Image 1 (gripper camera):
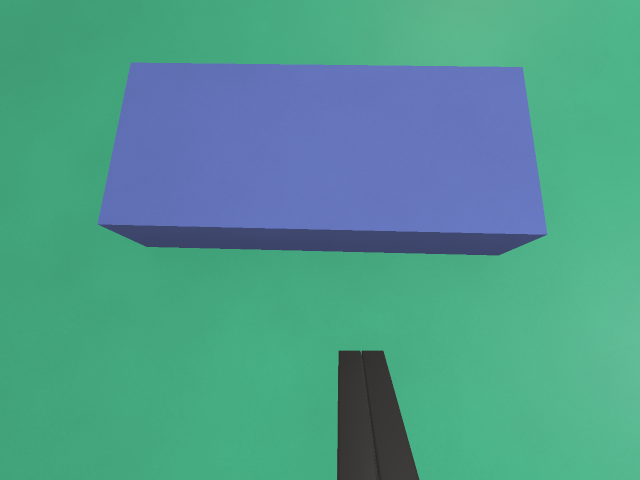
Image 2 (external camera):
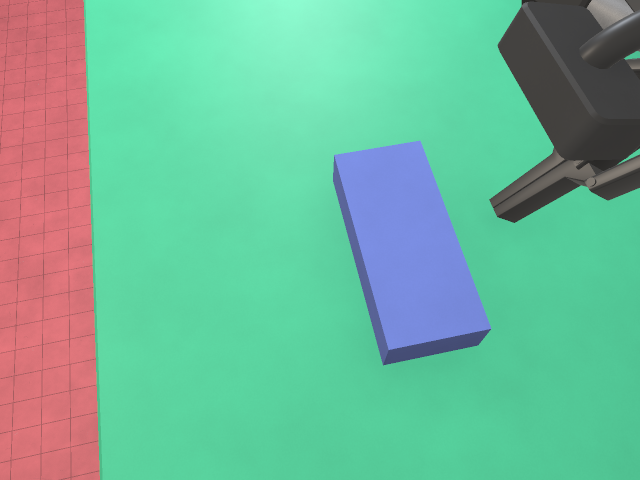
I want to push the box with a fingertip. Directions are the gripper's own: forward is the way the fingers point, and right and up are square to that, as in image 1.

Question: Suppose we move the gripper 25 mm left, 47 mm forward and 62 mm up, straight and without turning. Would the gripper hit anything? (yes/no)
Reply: yes
